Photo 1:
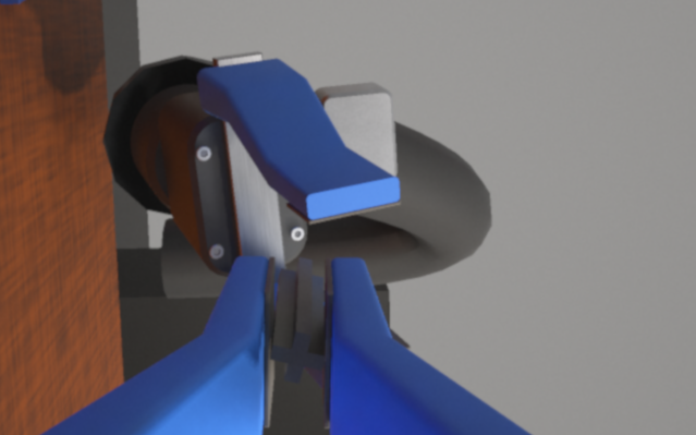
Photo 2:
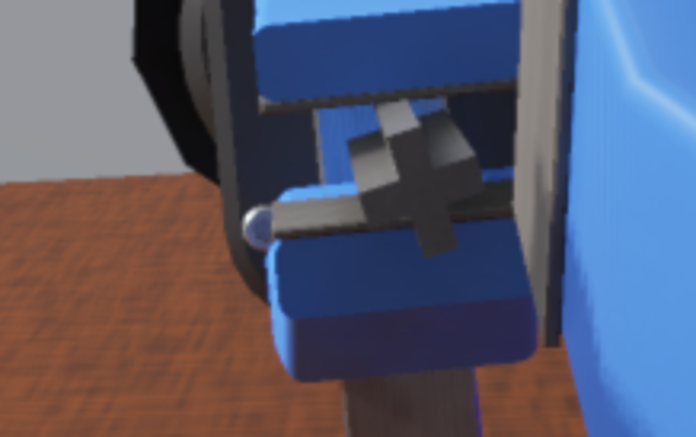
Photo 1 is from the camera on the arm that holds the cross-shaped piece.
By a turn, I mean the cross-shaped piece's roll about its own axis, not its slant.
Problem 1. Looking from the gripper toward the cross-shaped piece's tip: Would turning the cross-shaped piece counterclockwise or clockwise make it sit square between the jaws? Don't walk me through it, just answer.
Counterclockwise
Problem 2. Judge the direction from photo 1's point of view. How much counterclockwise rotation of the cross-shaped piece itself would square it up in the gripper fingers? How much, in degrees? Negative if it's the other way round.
12
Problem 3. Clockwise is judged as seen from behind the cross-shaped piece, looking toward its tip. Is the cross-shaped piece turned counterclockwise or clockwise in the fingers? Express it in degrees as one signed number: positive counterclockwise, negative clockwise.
-12
